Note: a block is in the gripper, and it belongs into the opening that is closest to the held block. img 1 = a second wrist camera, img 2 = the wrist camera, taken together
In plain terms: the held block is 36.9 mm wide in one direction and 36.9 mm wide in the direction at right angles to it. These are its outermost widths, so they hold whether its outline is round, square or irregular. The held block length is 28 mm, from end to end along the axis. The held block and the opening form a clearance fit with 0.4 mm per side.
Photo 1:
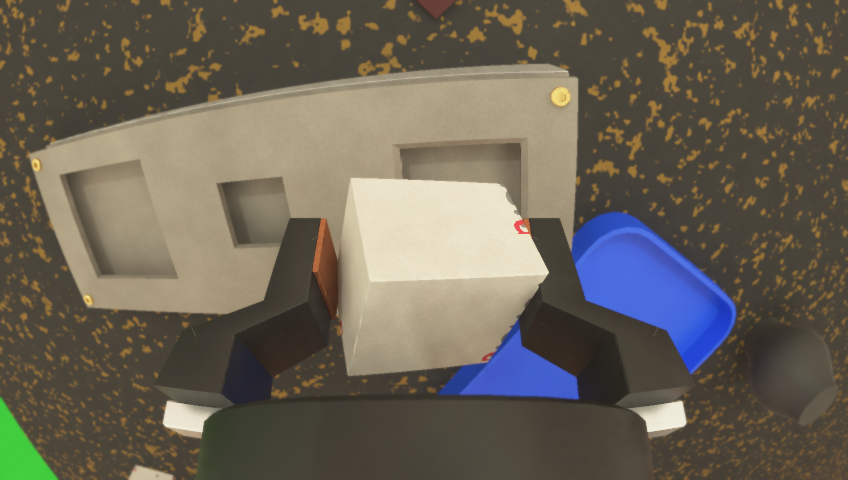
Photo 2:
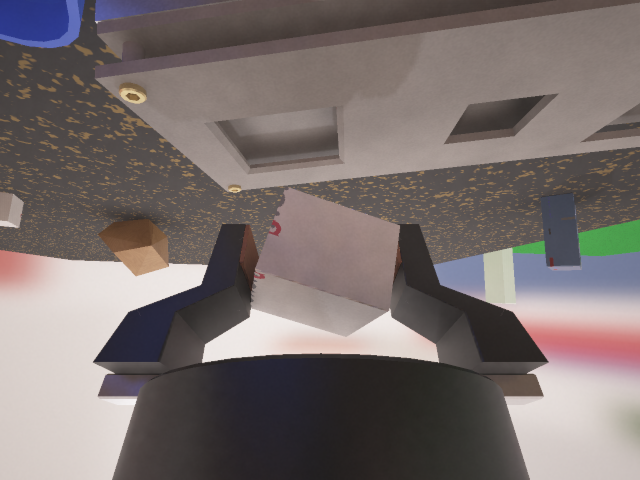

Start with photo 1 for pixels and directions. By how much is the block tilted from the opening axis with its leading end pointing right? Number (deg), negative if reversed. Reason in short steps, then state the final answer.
Leading end at (413, 236)
20 mm back along its center line: (432, 300)
If it were straight, that would be at (403, 278)
The difference has a component of 29.9 px right
At about 4.54 px/mm, that's 29.9 / 4.54 = 6.6 mm
Its rear end leans asin(6.6 / 20) = 19° that way, so its leading end points left
Answer: -19

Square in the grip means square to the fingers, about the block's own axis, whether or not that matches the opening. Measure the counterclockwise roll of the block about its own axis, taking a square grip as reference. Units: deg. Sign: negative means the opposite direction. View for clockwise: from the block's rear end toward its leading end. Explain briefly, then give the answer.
Across its leading end, its midline runs from (341, 236) to (479, 236)
Square in the fingers, that would run from (341, 248) to (482, 224)
So it's rolled about 14° clockwise
Answer: -14

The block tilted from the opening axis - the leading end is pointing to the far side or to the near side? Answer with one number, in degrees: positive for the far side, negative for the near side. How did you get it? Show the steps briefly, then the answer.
Leading end at (413, 236)
20 mm back along its center line: (432, 300)
If it were straight, that would be at (403, 278)
The difference has a component of 23.5 px to the far side
At about 3.74 px/mm, that's 23.5 / 3.74 = 6.3 mm
Its rear end leans asin(6.3 / 20) = 18° that way, so its leading end points to the near side
Answer: -18

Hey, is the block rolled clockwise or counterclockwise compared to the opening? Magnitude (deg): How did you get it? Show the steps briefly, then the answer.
Across its leading end, its midline runs from (341, 236) to (479, 236)
Matched to the opening, that would run from (342, 251) to (482, 221)
So it's rolled about 17° clockwise
Answer: Clockwise, 17 degrees

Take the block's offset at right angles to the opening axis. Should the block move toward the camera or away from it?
away

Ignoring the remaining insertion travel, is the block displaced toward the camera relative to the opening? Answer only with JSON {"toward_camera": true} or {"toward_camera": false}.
{"toward_camera": true}

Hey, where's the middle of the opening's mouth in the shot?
(463, 203)

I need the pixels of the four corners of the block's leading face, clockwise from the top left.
(350, 177), (502, 183), (459, 279), (334, 283)

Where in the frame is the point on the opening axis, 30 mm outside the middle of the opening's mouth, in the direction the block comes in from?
(462, 248)

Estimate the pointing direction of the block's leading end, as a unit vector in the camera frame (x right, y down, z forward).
[-0.23, -0.73, 0.65]

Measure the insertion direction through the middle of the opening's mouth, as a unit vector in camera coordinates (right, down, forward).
[0.08, -0.46, 0.88]

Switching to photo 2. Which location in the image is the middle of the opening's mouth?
(286, 146)

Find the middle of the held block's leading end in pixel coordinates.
(328, 233)

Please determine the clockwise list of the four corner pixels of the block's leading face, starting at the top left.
(286, 185), (400, 224), (359, 269), (272, 240)

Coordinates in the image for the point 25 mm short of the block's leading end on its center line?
(311, 299)

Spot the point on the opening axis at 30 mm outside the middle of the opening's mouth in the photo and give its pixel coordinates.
(291, 228)

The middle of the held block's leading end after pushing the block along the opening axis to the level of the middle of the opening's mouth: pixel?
(321, 149)

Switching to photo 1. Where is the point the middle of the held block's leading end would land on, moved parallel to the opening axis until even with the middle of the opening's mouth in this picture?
(423, 190)

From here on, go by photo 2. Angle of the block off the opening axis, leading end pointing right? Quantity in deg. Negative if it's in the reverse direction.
18

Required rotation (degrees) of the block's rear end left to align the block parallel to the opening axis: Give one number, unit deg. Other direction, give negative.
-18
